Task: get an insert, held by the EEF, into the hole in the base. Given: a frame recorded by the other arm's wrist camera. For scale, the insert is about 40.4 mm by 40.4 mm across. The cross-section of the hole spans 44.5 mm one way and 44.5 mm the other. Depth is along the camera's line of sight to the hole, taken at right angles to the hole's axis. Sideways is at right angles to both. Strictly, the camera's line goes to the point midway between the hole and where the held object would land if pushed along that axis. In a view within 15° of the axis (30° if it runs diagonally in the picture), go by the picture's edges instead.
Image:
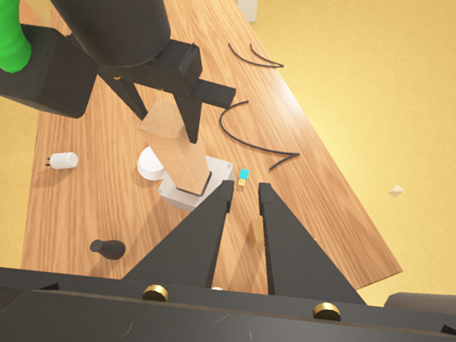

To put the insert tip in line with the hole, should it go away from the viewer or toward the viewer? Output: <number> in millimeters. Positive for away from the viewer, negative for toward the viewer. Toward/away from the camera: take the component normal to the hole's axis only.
1
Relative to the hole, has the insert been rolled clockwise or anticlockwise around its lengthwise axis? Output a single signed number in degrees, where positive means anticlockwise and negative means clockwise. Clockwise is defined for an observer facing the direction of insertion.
0.0
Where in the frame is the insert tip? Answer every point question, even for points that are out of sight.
(193, 179)
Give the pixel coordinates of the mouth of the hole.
(194, 180)
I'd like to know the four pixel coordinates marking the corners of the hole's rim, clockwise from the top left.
(187, 164), (212, 172), (202, 197), (175, 188)
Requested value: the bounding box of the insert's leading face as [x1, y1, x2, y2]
[177, 165, 209, 194]
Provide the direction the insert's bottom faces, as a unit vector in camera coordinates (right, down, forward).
[0.03, 0.45, 0.89]
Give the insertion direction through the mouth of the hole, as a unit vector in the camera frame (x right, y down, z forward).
[0.03, 0.46, 0.89]
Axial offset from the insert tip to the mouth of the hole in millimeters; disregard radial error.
Unclear at this size: roughly 0 to 34 mm. A closer look would help.
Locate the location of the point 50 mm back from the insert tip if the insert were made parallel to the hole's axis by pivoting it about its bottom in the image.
(186, 164)
